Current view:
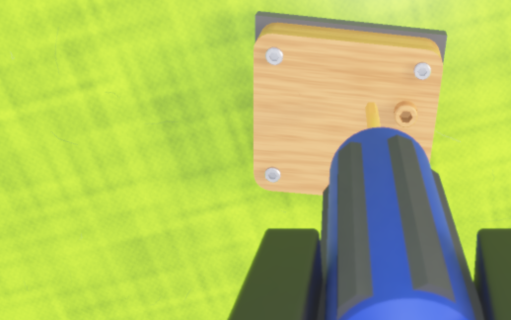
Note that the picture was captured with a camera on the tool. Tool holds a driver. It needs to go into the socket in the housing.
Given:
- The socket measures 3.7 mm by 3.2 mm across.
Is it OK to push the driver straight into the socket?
No. Tilt the driver's back end 3° left and 3° away from the camera, pivoting on its tip. Turn it 6° clockwise, as seen from its back end. Shift the driver 9 mm right and 4 mm away from the camera. Then push it straight in.
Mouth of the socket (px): (406, 116)
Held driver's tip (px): (371, 107)
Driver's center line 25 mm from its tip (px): (375, 138)
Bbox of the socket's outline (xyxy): [399, 111, 412, 122]
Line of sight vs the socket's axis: 21°
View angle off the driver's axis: 17°
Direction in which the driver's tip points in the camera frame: [-0.07, -0.50, 0.86]
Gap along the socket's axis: 3 mm
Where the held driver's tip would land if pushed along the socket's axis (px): (371, 103)
